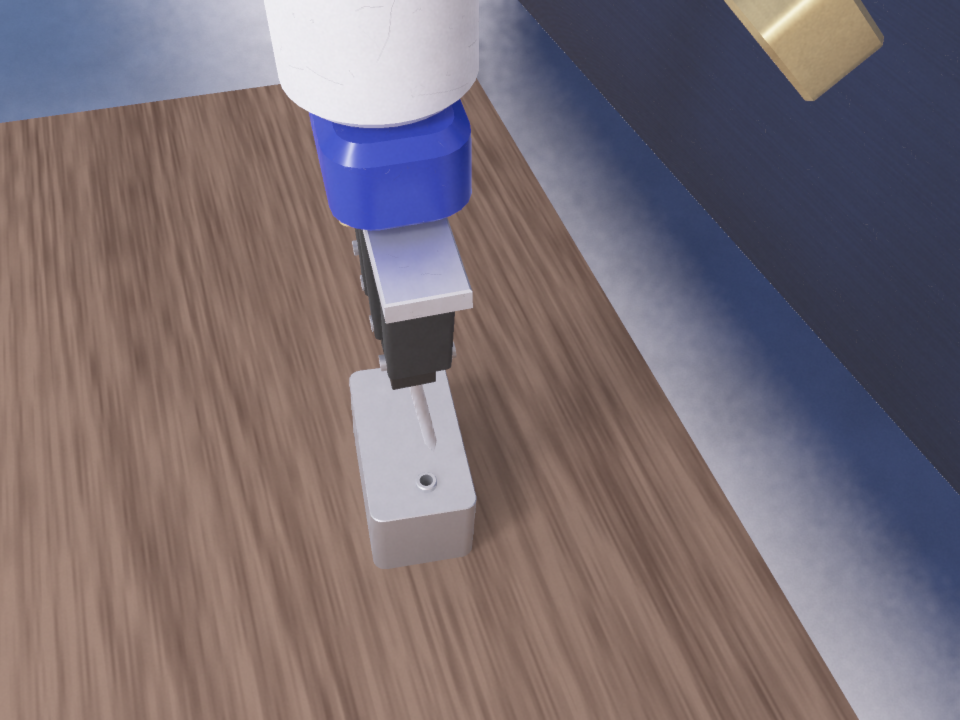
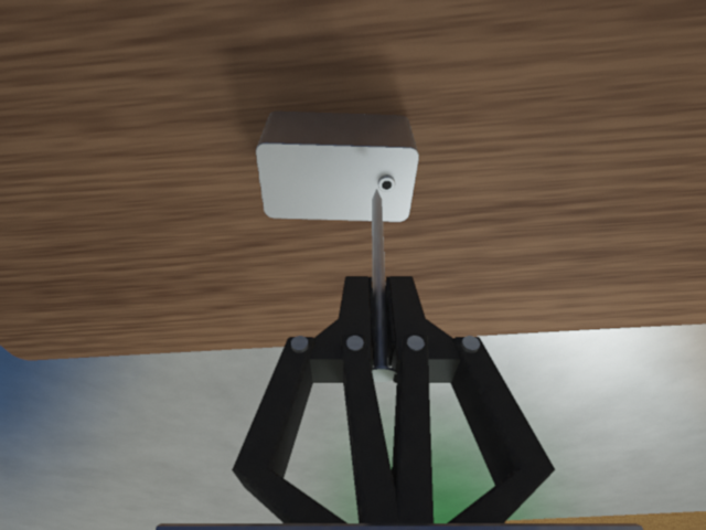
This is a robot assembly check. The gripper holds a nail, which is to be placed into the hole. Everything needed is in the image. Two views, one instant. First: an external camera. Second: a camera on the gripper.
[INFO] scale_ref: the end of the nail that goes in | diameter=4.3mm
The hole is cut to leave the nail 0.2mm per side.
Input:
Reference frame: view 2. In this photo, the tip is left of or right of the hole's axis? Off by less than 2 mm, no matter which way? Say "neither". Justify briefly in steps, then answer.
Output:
Tip at (376,189), hole at (386,185)
Gap along the axis ≈ 9.4 mm
Pushed straight in, it lands at (375,177)
Its miss has a component of 10.4 px left
Scale that way ≈ 2.3 px/mm
Offset = 10.4 / 2.3 = 4.5 mm
Answer: left
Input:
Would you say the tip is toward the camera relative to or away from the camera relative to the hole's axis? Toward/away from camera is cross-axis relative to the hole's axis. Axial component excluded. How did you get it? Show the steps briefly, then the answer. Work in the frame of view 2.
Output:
View 2: tip at (376,189), hole at (386,185)
View 1: tip at (433,451), hole at (426,480)
Let g be the gap along the axis, d the offset away from view 2's camera, and s the offset to the right in view 2
s ≈ -4.5 mm
In view 2 it looks 1.1 mm out along the axis: 0.52 g + 0.86 d + 0.02 s = 1.1
In view 1 it looks 10.0 mm out along the axis: 0.55 g - 0.31 d - 0.78 s = 10.0
Solving: g = 9.4 mm, d = -4.3 mm
Answer: toward
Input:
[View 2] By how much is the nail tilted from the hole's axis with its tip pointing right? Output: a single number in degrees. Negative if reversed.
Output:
3
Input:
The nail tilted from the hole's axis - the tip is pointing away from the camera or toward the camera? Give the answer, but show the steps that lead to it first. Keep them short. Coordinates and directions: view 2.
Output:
Tip at (376,189)
50 mm back along its center line: (379,288)
If it were straight, that would be at (385,271)
The difference has a component of 16.9 px away from the camera
At about 2.15 px/mm, that's 16.9 / 2.15 = 7.9 mm
Its rear end leans asin(7.9 / 50) = 9° that way, so its tip points toward the camera
Answer: toward
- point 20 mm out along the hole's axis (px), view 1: (426,447)
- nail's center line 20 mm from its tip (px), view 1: (424,417)
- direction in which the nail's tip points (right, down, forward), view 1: [0.11, 0.64, 0.76]
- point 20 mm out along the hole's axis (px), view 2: (390,211)
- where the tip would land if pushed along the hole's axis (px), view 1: (433,466)
